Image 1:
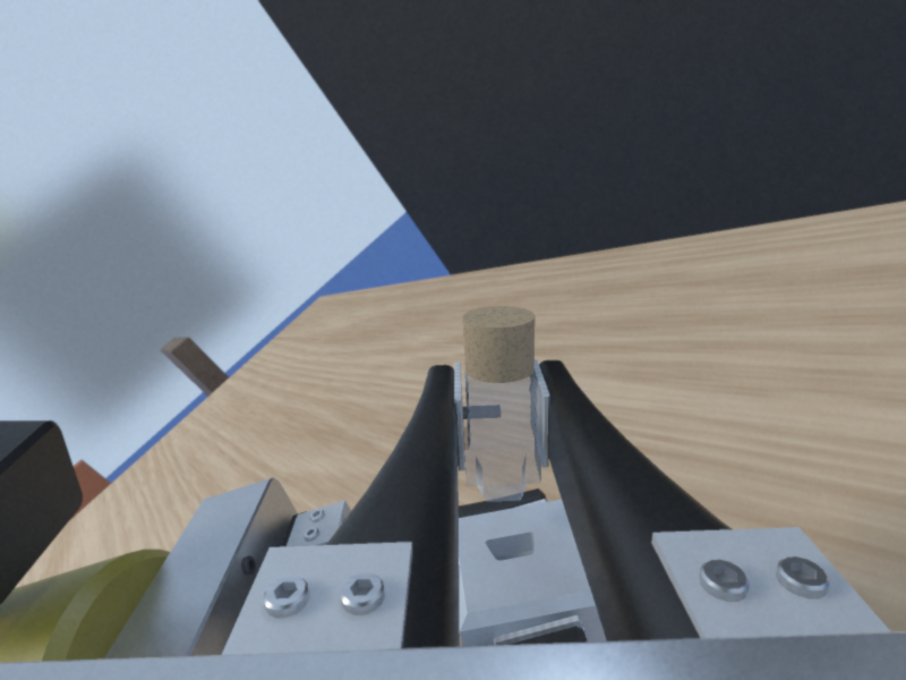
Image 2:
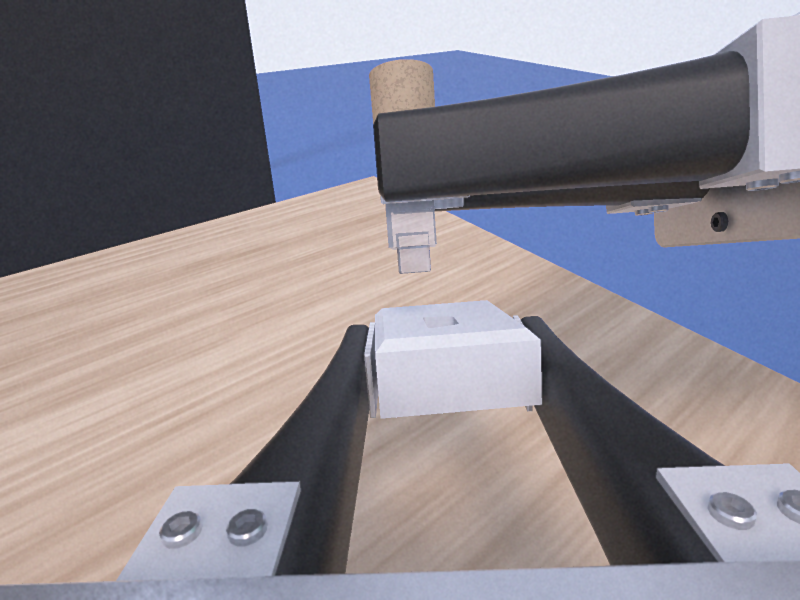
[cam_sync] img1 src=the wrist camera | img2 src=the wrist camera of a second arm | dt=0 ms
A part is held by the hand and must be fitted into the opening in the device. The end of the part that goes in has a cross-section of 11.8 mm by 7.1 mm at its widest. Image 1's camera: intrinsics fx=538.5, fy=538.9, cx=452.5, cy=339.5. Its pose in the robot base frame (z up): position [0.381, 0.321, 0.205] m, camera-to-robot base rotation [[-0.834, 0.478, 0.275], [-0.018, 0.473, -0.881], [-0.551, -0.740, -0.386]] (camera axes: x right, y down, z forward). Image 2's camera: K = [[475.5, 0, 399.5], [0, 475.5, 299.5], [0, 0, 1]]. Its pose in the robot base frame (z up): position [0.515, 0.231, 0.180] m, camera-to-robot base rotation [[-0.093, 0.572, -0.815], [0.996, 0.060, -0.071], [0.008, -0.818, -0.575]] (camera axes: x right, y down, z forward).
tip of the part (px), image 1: [502, 492]
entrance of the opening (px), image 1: [512, 546]
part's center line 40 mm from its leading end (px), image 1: [498, 332]
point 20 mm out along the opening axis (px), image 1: [502, 475]
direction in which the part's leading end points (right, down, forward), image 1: [0.05, 0.93, 0.35]
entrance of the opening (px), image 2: [440, 321]
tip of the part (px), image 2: [415, 272]
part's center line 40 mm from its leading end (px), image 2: [402, 90]
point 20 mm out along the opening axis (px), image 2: [435, 234]
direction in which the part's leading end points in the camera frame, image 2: [0.08, 0.99, 0.07]
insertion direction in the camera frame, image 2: [0.07, 0.98, 0.17]
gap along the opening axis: 11.8 mm
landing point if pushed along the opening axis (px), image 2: [418, 323]
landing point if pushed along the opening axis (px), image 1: [507, 531]
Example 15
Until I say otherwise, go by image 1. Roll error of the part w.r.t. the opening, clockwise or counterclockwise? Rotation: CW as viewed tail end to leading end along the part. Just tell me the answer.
clockwise
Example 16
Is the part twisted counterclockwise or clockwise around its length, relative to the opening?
clockwise
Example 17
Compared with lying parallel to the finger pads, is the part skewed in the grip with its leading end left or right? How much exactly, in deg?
0.0°
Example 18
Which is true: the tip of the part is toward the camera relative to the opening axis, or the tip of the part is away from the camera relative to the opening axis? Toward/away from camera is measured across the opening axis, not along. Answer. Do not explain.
away
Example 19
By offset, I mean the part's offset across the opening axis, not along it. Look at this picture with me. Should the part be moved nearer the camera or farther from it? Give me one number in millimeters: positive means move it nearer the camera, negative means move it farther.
+5.1 mm
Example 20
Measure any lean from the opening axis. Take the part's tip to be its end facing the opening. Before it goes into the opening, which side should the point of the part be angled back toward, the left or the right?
It should be angled back toward the right.
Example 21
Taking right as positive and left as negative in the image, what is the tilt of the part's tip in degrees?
-5.4°
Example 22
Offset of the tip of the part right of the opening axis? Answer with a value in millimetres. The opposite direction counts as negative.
-0.6
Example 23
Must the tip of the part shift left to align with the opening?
no
